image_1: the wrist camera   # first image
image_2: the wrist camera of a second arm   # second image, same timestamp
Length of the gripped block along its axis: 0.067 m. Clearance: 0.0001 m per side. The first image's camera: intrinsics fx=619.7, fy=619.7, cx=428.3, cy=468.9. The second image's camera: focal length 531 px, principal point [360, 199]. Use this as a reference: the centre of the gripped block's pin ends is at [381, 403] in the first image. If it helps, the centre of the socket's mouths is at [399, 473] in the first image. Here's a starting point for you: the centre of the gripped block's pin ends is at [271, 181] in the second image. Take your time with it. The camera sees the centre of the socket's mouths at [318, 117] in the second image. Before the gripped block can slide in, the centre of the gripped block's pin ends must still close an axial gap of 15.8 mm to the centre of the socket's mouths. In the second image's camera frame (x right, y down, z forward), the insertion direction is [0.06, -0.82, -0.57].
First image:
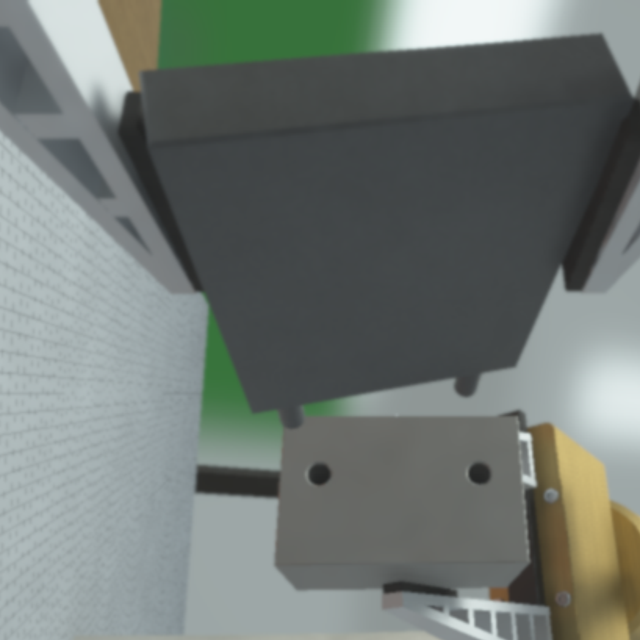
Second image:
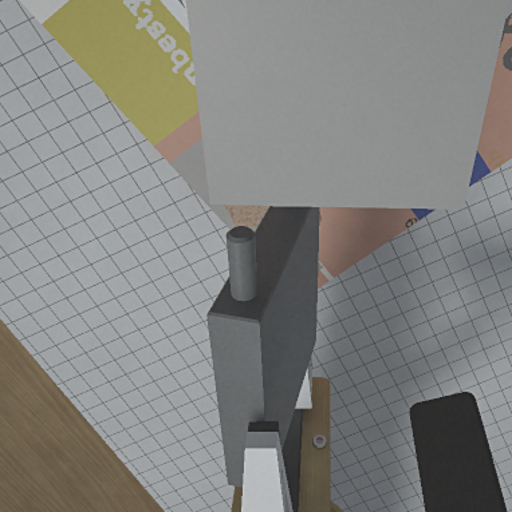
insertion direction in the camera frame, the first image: [-0.04, 0.35, 0.94]

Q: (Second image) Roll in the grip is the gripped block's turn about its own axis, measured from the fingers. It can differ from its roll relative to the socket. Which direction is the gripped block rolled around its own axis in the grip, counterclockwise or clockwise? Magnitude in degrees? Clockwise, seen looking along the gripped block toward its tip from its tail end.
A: counterclockwise, 12.1°
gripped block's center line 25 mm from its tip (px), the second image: [274, 280]

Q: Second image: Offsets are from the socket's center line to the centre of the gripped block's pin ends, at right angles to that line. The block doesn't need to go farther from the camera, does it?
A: No, it doesn't.
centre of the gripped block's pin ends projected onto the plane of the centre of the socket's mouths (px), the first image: [382, 435]
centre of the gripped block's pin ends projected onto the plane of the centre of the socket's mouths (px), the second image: [268, 106]
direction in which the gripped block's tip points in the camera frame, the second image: [0.06, -0.85, -0.53]
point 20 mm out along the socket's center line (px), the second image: [316, 210]
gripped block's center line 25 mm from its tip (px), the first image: [384, 331]

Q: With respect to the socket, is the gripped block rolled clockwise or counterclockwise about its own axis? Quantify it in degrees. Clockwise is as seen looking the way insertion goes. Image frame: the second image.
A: counterclockwise, 12.9°

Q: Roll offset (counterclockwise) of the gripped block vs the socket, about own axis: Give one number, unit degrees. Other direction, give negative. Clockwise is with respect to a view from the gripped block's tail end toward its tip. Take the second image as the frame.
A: 12.9

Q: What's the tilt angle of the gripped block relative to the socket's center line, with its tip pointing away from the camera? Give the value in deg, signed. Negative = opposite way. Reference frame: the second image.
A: 2.8

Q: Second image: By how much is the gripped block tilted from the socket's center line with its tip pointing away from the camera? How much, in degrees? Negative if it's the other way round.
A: 2.8
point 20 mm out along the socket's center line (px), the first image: [399, 436]

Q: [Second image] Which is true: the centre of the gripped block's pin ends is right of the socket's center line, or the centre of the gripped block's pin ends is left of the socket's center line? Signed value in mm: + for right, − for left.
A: -9
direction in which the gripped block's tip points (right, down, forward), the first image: [-0.09, 0.35, 0.93]
